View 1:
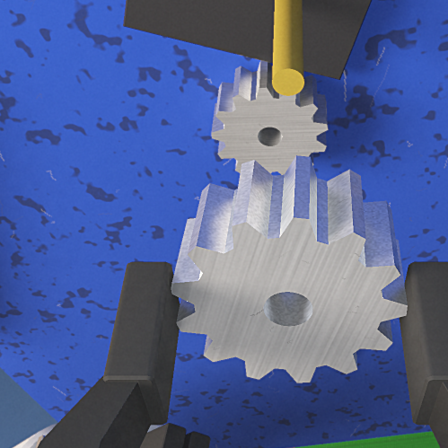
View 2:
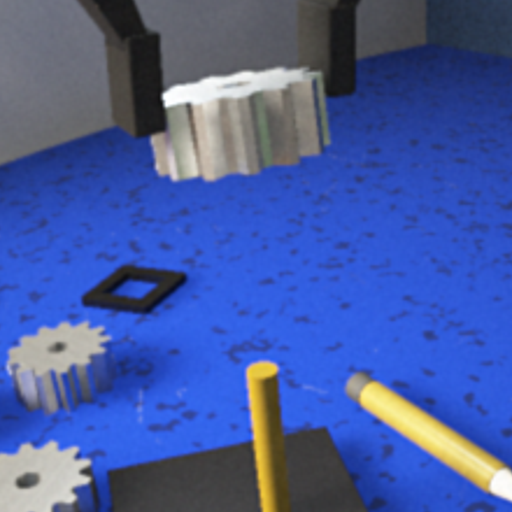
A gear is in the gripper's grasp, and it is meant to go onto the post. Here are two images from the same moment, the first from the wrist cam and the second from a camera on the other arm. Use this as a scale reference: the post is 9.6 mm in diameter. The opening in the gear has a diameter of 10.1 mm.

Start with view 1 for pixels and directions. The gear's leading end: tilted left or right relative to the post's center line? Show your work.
Leading end at [291, 243]
20 mm back along its center line: [288, 308]
If it were straight, that would be at [291, 315]
The difference has a component of 3.3 px left
At about 4.9 px/mm, that's 3.3 / 4.9 = 0.7 mm
Its tail end leans asin(0.7 / 20) = 2° that way, so its leading end points right
Answer: right

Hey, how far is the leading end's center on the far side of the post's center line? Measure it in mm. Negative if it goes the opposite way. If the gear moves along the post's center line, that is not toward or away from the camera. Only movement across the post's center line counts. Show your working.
View 1: leading end at [291, 243], post at [288, 82]
View 2: leading end at [243, 155], post at [262, 369]
Let g be the gap along the axis, d the offset away from view 1's camera, and s the offset to the right in view 1
s ≈ 0.9 mm
In view 1 it looks 35.8 mm out along the axis: 0.56 g + 0.83 d = 35.8
In view 2 it looks 59.4 mm out along the axis: 0.86 g - 0.46 d + 0.21 s = 59.4
Solving: g = 67.5 mm, d = -2.4 mm
Answer: -2.4

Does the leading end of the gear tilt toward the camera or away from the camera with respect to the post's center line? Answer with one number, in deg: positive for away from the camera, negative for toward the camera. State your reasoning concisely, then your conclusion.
If it were straight, the gear would be seen about 48° from end-on
It's seen about 41° from end-on
Its tail end leans 48 - 41 = 7° toward the camera, so its leading end points away from the camera
Answer: +7

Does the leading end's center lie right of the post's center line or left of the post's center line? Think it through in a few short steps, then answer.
Leading end at [291, 243], post at [288, 82]
Gap along the axis ≈ 67.6 mm
Pushed straight on, it lands at [291, 76]
Its miss has a component of 3.0 px right
Scale that way ≈ 3.35 px/mm
Offset = 3.0 / 3.35 = 0.9 mm
Answer: right

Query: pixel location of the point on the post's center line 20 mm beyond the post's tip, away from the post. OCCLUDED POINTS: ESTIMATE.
[288, 123]

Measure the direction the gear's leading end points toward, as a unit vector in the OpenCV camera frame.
[0.03, -0.63, 0.78]

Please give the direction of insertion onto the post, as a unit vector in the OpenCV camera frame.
[0.00, -0.71, 0.70]

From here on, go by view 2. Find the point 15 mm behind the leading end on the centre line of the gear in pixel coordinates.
[235, 103]

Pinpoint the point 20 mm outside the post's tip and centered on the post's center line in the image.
[256, 311]

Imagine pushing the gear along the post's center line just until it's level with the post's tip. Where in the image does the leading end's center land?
[261, 365]

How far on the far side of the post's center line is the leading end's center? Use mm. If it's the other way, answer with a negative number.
+2.5

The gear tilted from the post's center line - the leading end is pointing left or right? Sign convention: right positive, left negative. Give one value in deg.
+5

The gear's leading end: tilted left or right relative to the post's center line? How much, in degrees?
5° right
